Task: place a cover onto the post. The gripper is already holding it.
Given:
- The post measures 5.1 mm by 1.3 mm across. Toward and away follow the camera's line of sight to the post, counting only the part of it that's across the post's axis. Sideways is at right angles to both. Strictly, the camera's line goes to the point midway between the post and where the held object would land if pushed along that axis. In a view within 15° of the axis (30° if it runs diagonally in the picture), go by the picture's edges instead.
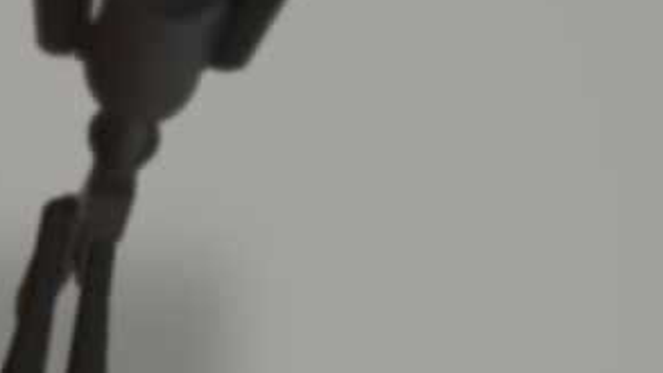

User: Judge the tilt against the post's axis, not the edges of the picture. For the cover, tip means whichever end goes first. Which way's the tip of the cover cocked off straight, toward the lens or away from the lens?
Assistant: Toward
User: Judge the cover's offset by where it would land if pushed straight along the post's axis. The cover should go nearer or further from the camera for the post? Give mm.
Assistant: Further, 2.9 mm.
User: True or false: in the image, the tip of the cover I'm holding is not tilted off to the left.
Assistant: True
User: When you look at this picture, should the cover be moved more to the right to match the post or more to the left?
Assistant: left
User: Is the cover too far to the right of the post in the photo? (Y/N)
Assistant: Y
